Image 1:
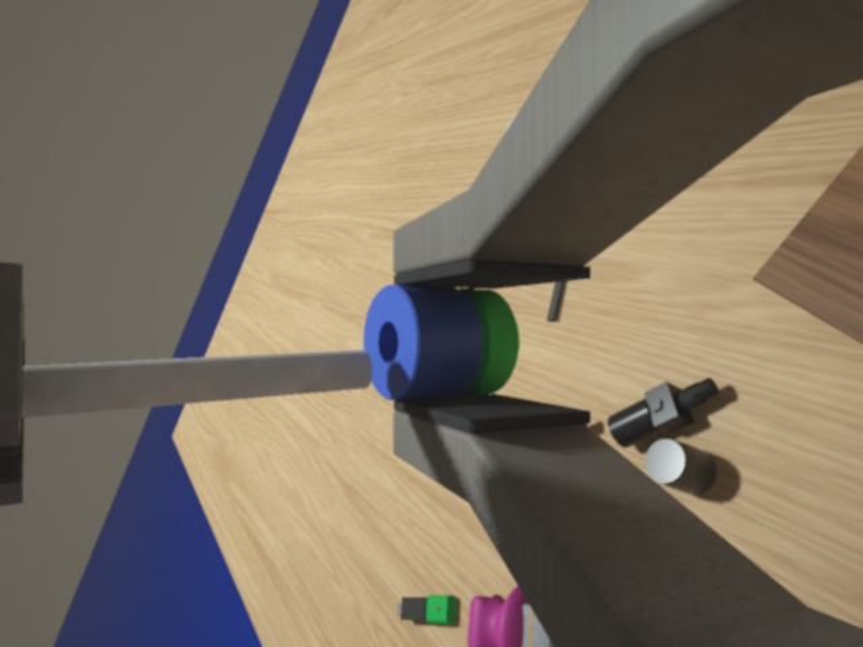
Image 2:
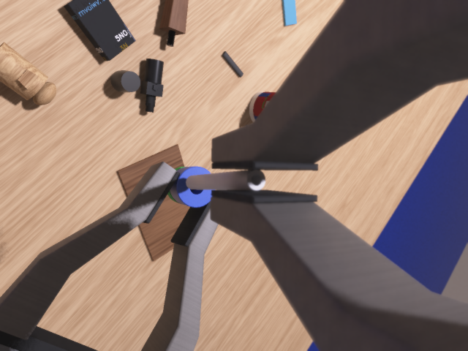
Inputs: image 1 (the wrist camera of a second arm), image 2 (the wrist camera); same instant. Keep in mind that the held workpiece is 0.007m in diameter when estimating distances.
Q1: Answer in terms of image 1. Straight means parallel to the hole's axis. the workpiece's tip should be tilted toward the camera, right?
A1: no
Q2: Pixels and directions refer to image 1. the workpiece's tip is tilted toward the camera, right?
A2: yes
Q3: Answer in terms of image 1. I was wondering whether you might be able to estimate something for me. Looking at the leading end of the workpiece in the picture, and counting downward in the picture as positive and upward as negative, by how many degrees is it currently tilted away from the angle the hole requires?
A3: -2°
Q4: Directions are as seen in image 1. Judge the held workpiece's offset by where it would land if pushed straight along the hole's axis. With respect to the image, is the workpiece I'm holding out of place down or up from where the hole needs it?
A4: down
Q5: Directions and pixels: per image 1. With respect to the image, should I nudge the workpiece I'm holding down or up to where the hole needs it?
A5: up
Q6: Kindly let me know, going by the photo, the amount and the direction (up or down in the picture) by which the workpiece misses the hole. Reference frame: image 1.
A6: Down, 4.7 mm
